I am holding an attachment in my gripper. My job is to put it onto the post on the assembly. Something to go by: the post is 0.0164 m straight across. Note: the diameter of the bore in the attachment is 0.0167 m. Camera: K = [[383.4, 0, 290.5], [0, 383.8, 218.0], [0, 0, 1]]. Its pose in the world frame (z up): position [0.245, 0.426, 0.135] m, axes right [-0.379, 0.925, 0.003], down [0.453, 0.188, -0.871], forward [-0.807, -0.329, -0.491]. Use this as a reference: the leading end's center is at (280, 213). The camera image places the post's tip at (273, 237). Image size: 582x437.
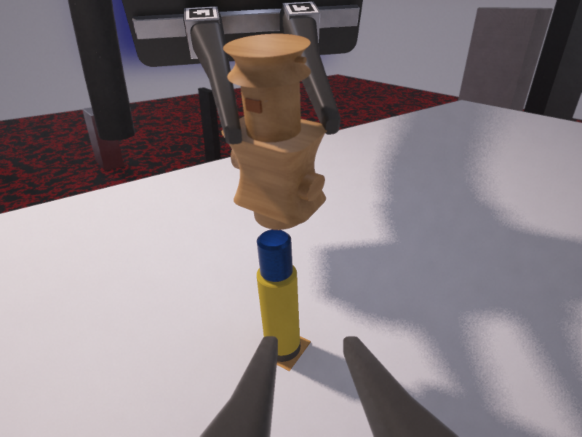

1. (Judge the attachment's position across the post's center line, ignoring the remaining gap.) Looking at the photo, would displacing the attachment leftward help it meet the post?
Yes
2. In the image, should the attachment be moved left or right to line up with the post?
Left
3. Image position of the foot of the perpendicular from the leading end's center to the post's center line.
(271, 214)
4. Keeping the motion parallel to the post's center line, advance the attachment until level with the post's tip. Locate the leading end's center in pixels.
(282, 236)
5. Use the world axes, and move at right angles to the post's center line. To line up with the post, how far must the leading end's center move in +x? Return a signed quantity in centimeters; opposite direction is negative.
0.20
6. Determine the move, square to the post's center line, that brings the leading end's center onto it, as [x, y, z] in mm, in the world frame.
[2.0, -3.4, -0.2]
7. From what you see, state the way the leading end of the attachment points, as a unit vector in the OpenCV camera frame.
[0.05, 0.79, 0.62]
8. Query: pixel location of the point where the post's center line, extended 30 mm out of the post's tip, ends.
(269, 180)
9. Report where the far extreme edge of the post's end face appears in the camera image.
(273, 229)
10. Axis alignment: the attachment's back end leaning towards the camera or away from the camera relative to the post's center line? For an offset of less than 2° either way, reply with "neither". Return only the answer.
Towards
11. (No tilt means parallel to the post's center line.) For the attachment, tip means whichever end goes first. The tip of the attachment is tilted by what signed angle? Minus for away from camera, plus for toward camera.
-4°
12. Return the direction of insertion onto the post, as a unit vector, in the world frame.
[-0.08, 0.01, -1.00]
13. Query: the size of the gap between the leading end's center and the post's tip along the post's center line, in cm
1.29 cm
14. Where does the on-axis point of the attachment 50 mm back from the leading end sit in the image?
(271, 105)
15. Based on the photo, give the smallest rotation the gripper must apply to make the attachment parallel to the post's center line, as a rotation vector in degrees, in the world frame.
[1, -4, 0]
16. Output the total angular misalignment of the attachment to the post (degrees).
5°
